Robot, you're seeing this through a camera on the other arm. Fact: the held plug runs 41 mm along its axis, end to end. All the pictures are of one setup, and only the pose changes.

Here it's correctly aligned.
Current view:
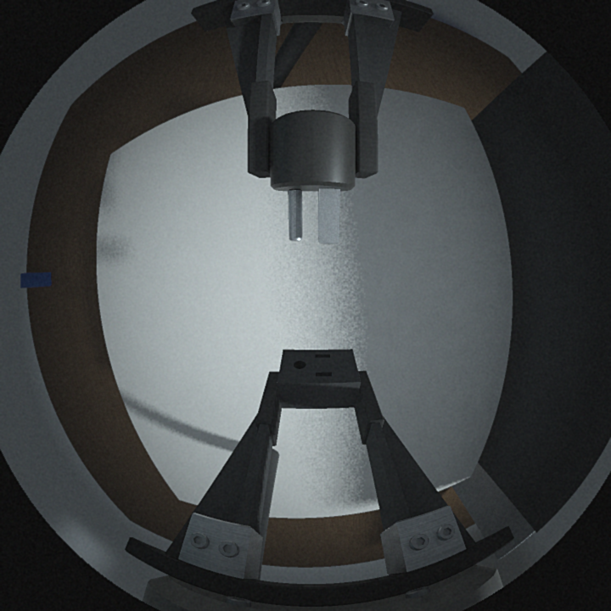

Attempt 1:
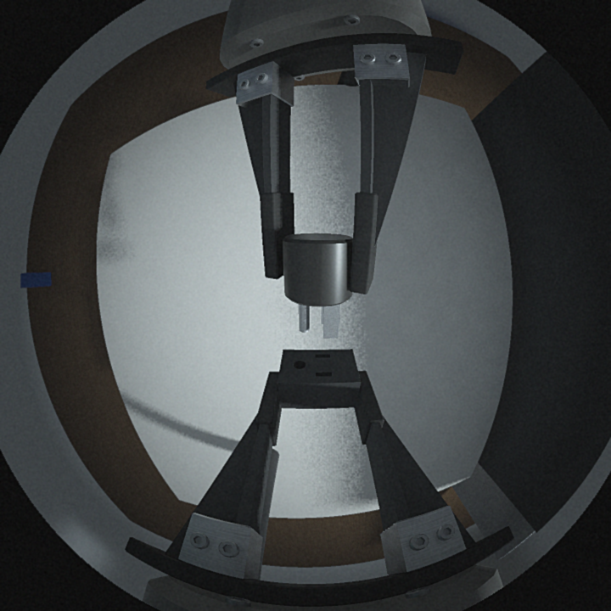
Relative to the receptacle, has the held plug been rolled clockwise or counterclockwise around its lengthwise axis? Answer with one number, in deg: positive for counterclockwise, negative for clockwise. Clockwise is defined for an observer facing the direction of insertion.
1.6
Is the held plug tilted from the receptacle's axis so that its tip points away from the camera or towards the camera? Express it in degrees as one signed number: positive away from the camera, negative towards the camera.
-3.1
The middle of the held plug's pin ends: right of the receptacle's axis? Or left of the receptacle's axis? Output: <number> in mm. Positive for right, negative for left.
2
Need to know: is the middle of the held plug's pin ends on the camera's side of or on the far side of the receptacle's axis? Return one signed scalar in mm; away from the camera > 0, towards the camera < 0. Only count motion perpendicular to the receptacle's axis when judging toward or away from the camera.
5
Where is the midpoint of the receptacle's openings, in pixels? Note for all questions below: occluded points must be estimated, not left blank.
(312, 364)
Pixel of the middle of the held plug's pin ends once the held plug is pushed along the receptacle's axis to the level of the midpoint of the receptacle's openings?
(317, 357)
